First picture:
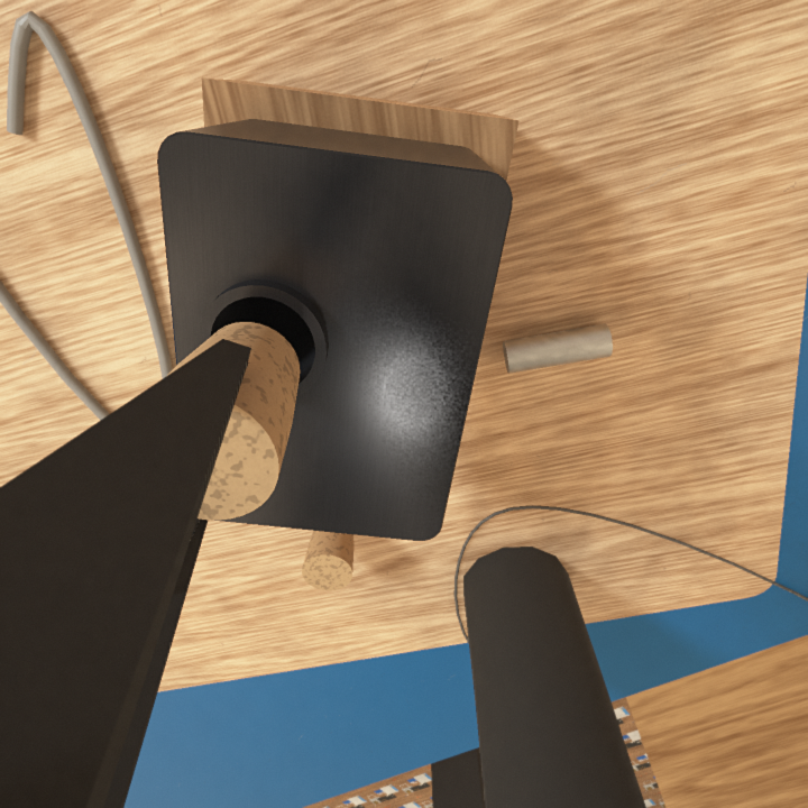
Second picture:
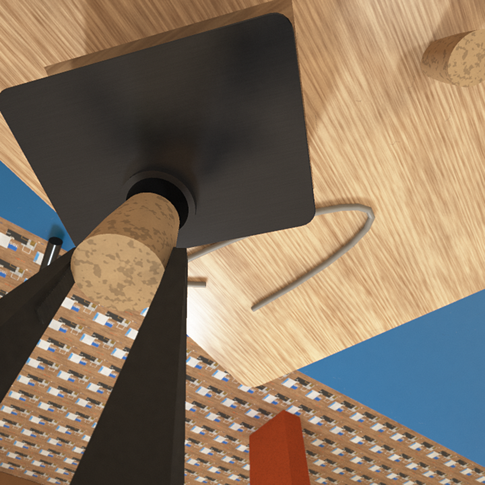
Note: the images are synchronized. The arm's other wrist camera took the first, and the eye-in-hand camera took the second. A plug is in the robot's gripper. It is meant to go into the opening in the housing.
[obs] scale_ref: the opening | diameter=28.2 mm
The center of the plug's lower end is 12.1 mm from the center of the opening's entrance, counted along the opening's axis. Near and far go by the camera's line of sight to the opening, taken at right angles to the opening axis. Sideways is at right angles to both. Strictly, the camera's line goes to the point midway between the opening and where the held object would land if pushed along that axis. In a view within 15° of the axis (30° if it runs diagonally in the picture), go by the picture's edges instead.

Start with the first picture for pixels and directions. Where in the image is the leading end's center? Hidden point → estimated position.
(252, 367)
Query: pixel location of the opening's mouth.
(263, 347)
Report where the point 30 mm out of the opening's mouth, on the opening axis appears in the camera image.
(232, 402)
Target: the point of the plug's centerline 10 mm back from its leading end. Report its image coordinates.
(241, 385)
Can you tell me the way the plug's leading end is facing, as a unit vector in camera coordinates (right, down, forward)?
[0.02, -0.50, 0.86]
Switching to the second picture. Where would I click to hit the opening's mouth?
(157, 207)
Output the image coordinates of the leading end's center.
(150, 219)
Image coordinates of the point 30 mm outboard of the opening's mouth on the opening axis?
(138, 240)
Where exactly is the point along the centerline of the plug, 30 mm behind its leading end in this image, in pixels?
(128, 258)
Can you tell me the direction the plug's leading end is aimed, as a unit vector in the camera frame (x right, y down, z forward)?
[0.02, -0.50, 0.86]
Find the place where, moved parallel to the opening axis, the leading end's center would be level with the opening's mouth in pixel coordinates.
(157, 207)
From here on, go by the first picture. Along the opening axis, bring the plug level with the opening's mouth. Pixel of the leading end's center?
(263, 347)
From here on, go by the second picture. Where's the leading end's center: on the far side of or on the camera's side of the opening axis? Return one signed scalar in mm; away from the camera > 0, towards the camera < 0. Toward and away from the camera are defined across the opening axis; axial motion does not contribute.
0.0
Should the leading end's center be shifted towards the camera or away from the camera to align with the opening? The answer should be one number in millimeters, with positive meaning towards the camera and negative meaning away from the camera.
0.0
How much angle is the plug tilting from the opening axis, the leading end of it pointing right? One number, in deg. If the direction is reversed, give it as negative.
0
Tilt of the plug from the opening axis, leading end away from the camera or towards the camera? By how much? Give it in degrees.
0°
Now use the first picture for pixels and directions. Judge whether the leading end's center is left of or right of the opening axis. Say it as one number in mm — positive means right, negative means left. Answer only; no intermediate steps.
0.0
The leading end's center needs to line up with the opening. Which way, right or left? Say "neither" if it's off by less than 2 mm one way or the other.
neither
